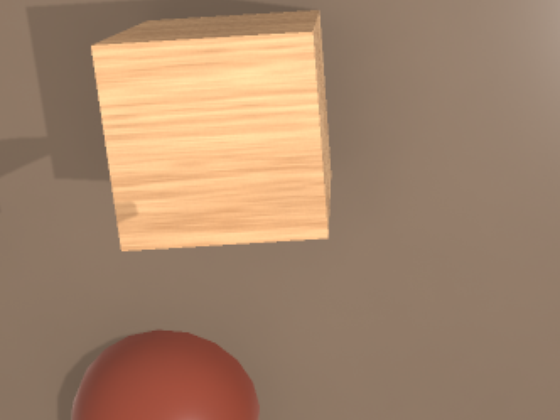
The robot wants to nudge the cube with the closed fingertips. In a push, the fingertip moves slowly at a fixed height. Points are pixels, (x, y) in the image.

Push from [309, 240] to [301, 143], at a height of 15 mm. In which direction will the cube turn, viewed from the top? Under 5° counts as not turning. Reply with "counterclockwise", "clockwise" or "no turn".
counterclockwise

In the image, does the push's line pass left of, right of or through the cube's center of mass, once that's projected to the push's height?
Right of it

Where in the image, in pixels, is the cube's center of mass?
[229, 119]

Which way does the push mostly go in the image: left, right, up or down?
up
